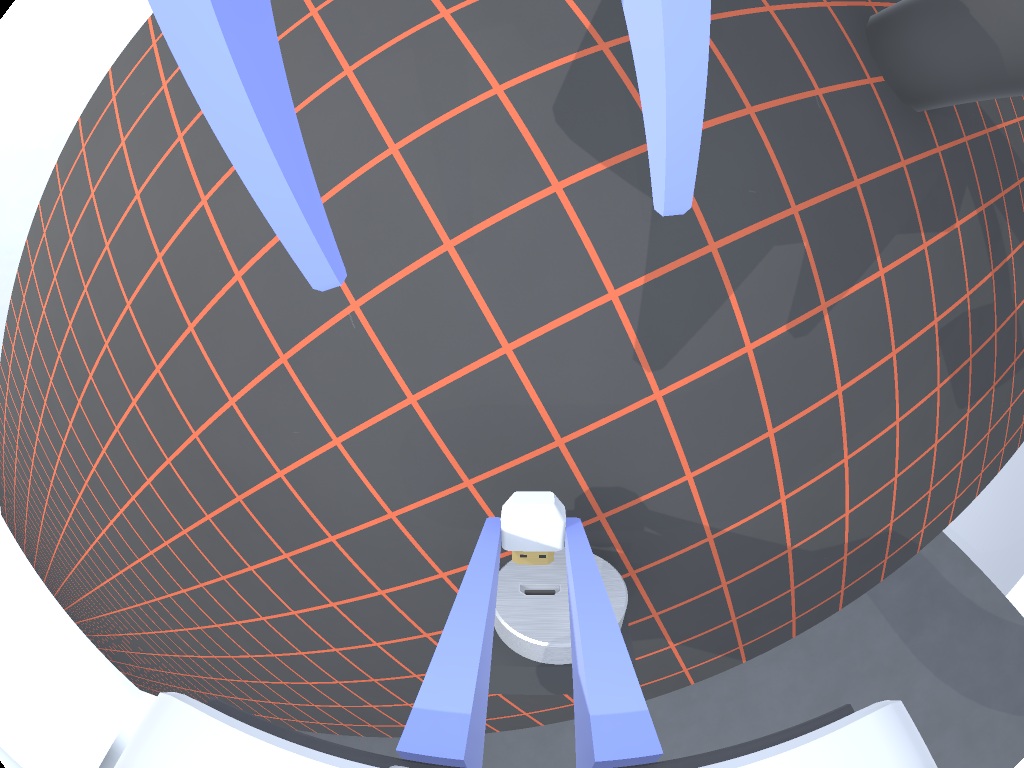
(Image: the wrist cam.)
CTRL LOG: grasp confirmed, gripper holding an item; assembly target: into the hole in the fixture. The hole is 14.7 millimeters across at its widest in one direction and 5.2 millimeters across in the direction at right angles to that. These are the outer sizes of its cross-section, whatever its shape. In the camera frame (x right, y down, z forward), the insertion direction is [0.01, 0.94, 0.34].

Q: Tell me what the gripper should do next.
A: Move the item 3 mm right and 2 mm to the far side. Then guide it straight in.
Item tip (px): [533, 560]
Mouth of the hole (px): [540, 589]
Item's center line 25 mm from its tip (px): [533, 502]
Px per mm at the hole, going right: 2.7
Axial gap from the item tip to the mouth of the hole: 17 mm
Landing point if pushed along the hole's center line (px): [532, 593]
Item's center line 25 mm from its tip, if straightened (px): [533, 502]
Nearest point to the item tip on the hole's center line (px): [540, 557]
